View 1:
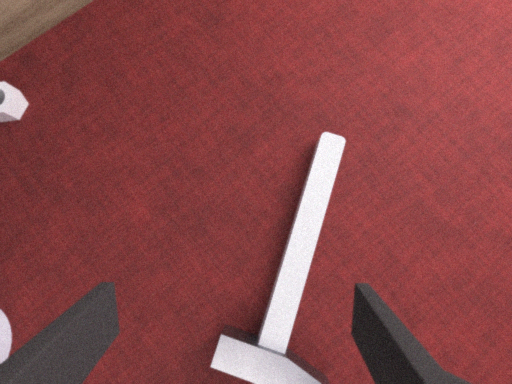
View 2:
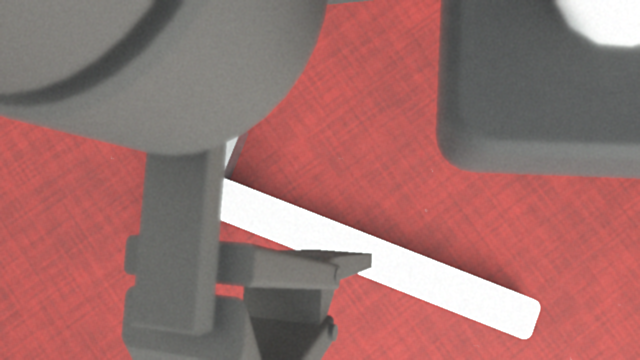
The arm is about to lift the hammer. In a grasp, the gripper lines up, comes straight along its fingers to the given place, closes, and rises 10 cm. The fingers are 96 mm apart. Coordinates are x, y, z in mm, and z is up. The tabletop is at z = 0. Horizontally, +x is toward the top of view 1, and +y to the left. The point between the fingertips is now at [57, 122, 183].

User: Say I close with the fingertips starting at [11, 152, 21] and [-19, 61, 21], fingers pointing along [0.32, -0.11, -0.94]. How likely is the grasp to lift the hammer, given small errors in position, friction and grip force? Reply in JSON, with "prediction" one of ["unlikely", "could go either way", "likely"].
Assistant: {"prediction": "likely"}
